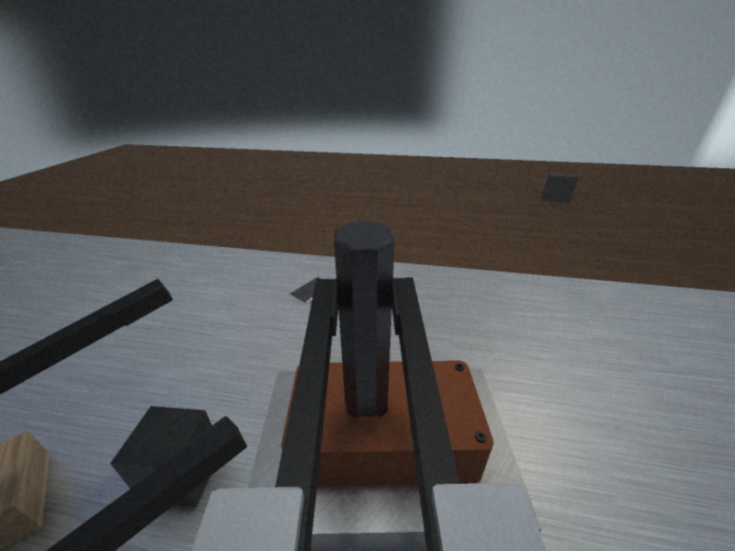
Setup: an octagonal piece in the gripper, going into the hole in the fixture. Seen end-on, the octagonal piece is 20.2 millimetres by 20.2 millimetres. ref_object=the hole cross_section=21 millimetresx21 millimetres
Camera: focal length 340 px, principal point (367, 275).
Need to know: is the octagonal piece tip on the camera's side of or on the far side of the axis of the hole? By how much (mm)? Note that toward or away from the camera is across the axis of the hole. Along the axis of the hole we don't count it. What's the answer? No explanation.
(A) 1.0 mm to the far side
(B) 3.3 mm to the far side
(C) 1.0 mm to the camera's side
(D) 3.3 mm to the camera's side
D
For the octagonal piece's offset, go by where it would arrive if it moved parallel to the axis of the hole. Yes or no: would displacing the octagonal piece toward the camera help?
No
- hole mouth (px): (366, 403)
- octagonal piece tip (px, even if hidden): (366, 398)
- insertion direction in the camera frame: [0.01, 0.83, 0.55]
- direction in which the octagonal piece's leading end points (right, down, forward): [0.01, 0.83, 0.55]
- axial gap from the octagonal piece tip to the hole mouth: 8.1 mm
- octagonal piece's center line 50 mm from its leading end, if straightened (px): (365, 320)
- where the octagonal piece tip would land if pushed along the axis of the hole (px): (366, 409)
